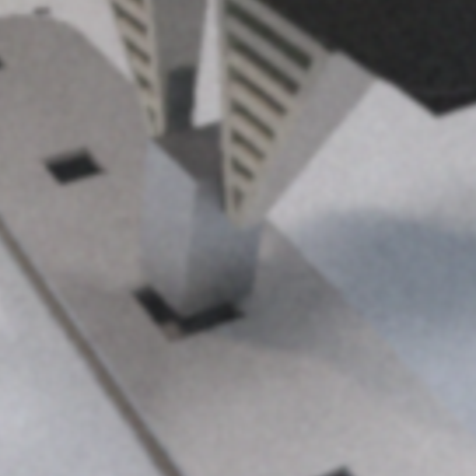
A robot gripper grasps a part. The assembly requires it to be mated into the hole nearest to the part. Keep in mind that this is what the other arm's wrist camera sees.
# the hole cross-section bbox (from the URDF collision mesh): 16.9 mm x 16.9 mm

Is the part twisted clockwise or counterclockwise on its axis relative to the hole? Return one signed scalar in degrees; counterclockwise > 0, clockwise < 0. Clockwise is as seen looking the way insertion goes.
+2.6
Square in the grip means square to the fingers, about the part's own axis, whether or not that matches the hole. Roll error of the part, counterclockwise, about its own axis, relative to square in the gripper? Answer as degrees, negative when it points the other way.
0.0
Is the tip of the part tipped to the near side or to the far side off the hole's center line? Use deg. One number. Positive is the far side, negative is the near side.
-2.9
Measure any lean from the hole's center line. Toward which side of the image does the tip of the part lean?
Left
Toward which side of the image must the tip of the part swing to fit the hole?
Right
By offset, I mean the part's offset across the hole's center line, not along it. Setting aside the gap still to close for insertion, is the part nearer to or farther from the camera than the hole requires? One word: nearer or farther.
farther
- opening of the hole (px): [187, 303]
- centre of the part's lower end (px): [194, 282]
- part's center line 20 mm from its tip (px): [204, 197]
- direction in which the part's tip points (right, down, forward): [-0.03, 0.75, 0.66]
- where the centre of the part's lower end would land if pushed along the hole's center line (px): [194, 289]
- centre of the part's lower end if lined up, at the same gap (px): [187, 296]
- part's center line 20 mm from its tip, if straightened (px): [198, 200]
